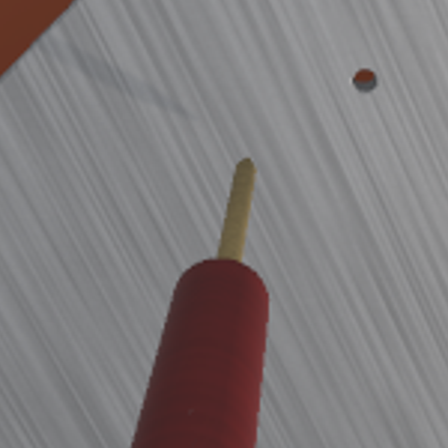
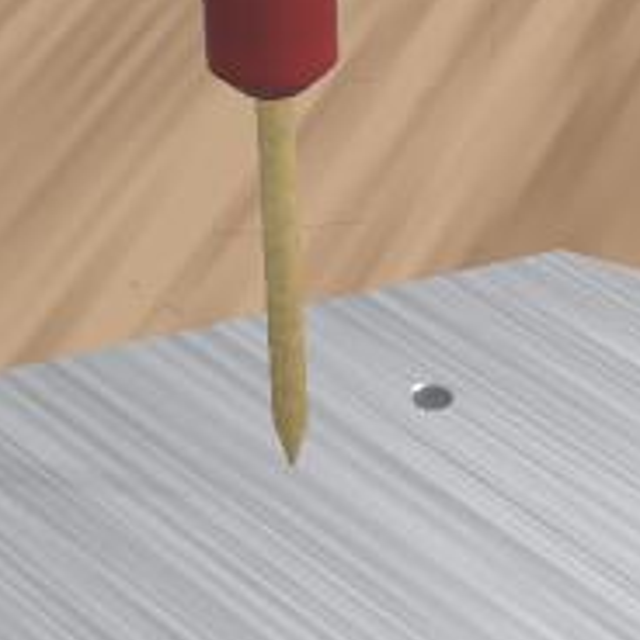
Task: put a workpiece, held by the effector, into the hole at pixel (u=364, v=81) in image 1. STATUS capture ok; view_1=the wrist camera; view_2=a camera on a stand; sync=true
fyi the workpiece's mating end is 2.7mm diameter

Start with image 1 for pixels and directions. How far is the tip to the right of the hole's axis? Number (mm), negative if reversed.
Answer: -15.4

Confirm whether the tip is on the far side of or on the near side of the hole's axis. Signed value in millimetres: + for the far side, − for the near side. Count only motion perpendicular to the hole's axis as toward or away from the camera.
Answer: 8.7

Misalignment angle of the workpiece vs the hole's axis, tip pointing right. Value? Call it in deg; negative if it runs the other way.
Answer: 1

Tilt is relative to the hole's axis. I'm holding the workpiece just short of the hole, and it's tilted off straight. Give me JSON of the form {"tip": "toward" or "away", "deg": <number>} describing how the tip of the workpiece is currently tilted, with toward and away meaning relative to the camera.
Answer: {"tip": "away", "deg": 5}

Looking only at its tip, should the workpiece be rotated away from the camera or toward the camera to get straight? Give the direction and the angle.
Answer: Toward the camera, 5°
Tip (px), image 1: (247, 157)
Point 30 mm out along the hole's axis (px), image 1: (382, 195)
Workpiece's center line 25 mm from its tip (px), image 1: (230, 249)
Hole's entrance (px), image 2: (432, 396)
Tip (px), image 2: (292, 464)
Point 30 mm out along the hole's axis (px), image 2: (447, 87)
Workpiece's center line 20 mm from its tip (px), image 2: (281, 245)
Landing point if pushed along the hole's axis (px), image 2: (291, 504)
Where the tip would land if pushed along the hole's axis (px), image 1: (249, 143)

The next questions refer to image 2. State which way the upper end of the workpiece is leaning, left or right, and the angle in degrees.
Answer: Left, 3 degrees

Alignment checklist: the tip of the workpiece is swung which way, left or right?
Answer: right
